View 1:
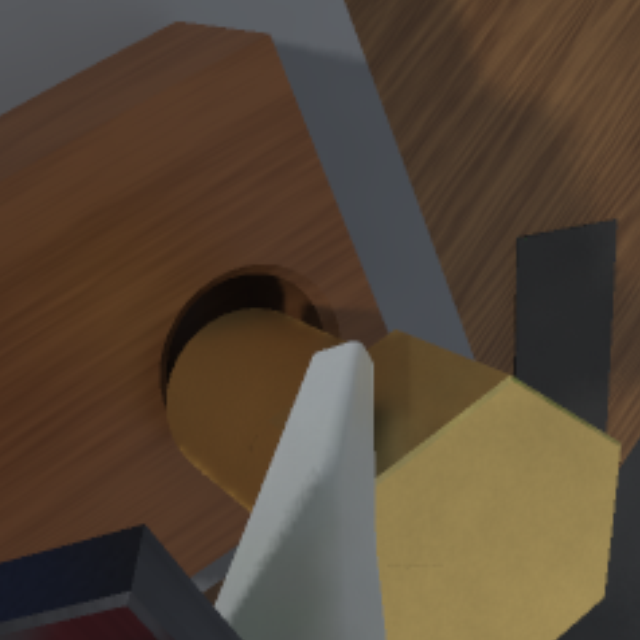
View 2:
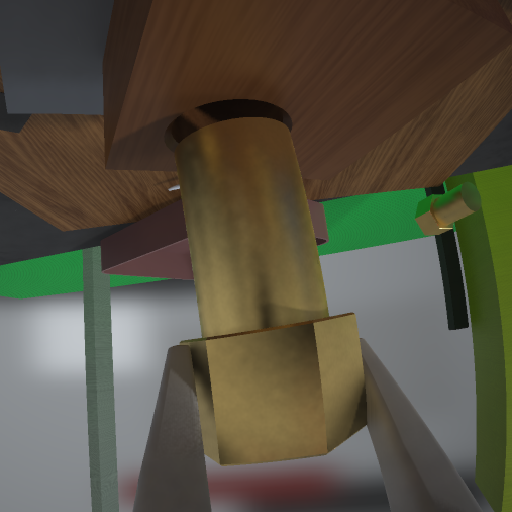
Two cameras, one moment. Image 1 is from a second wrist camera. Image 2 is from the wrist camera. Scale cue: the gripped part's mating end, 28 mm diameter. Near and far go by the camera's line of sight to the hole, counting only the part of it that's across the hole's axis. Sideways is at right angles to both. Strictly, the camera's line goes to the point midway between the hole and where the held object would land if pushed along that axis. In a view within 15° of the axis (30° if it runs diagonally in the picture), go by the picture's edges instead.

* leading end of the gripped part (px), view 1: (249, 395)
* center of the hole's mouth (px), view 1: (253, 362)
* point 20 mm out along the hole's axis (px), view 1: (312, 403)
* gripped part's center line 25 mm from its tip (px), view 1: (323, 441)
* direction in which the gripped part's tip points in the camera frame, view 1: [-0.52, -0.18, 0.83]
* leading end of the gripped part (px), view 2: (232, 146)
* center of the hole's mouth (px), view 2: (228, 134)
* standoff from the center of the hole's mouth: 6 mm
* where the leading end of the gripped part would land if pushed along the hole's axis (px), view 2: (229, 125)
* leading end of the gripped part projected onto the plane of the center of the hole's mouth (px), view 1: (234, 384)
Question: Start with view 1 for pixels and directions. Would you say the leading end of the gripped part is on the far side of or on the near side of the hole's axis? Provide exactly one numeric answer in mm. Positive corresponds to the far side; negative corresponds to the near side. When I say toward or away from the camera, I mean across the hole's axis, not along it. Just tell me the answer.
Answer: 0
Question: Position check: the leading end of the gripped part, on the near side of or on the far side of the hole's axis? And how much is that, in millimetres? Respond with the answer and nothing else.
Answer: 0 mm
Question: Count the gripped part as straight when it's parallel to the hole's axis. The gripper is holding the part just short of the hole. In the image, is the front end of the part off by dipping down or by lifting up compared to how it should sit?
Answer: down
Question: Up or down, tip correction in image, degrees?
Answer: Up 3°
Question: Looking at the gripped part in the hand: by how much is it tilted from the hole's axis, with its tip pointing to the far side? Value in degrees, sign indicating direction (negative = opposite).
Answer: +4
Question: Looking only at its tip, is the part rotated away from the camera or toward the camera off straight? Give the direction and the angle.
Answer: Away from the camera, 4°
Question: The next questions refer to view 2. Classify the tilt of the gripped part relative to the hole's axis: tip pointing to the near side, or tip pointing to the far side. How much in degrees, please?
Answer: 3° to the near side
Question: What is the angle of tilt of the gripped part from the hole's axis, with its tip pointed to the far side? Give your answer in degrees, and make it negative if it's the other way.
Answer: -3
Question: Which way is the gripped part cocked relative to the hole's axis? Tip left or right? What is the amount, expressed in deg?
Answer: 4° left
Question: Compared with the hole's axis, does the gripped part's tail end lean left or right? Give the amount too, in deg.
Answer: 4° right
